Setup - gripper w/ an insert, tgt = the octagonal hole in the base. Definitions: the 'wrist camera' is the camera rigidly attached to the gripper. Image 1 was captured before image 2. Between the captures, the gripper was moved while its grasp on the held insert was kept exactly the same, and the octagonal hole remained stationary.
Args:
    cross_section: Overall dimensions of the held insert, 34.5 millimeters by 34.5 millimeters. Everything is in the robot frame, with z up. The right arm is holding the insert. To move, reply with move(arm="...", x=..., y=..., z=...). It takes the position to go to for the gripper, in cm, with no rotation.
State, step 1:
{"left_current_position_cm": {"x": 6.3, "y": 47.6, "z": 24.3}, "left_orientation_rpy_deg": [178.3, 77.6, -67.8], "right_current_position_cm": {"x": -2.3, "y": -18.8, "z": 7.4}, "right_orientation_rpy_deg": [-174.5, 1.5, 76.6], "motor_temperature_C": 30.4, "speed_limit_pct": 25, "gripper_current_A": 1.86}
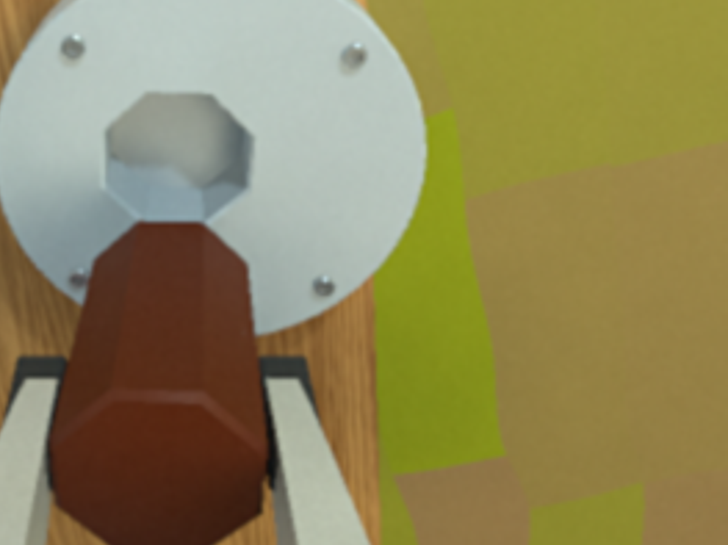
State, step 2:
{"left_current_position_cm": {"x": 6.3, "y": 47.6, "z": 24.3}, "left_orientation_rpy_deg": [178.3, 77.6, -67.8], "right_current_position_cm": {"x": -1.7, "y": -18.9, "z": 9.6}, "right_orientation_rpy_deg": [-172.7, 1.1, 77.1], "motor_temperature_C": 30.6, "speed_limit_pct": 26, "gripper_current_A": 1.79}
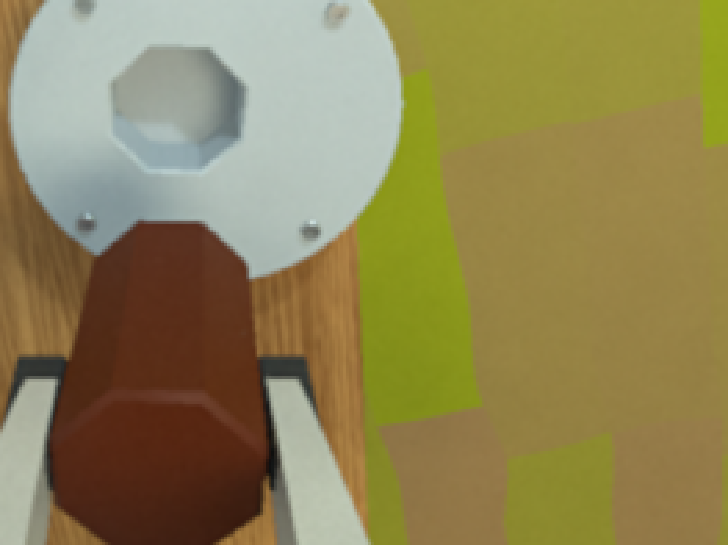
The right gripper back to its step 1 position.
move(arm="right", x=-2.3, y=-18.8, z=7.4)
